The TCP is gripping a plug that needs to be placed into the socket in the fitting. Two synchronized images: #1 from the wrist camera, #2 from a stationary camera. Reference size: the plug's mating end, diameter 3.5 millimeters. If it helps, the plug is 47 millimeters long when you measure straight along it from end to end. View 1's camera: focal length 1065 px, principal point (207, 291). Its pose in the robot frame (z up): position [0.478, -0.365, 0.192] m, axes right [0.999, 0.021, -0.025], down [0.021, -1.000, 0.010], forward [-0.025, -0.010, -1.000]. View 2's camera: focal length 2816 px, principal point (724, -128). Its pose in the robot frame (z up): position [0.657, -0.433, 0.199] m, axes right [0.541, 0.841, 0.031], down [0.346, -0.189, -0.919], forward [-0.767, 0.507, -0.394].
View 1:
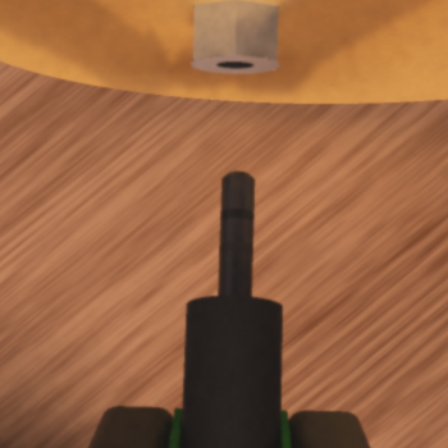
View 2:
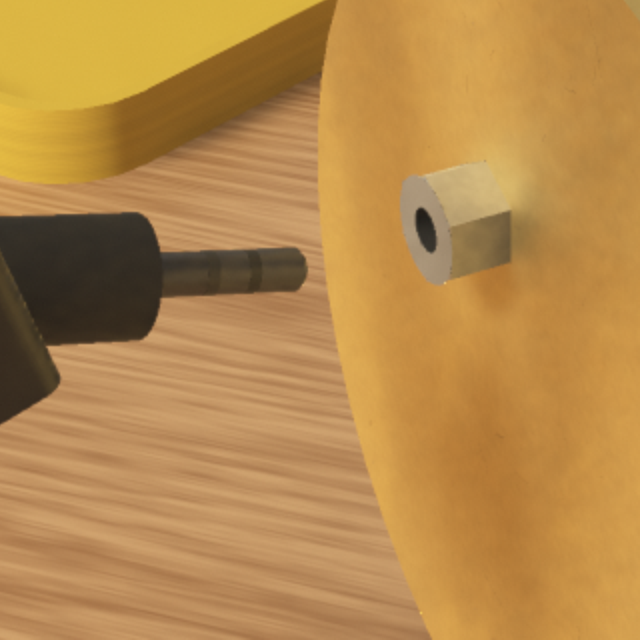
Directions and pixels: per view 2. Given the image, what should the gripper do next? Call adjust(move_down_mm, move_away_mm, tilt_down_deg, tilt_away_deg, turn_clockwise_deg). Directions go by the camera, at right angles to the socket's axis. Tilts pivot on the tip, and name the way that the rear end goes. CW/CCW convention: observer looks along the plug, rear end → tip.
adjust(-0.2, 0.5, 12, 7, 0)

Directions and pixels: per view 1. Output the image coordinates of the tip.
(238, 175)

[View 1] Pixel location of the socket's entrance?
(235, 64)

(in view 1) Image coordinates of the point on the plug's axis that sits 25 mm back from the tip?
(231, 415)

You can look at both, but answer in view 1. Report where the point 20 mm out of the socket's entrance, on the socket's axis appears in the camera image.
(231, 256)

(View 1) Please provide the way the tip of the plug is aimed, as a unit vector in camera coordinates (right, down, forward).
[0.03, -0.97, 0.23]

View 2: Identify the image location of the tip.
(300, 268)

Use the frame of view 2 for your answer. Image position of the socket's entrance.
(426, 230)

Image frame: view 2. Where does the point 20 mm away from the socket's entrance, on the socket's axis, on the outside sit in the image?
(197, 295)

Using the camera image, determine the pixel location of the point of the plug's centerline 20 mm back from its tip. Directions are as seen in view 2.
(61, 279)

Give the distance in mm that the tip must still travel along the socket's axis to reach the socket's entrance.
11.5 mm

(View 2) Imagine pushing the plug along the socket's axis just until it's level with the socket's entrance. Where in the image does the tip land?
(429, 232)

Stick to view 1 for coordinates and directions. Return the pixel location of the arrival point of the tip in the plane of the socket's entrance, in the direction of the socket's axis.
(240, 64)
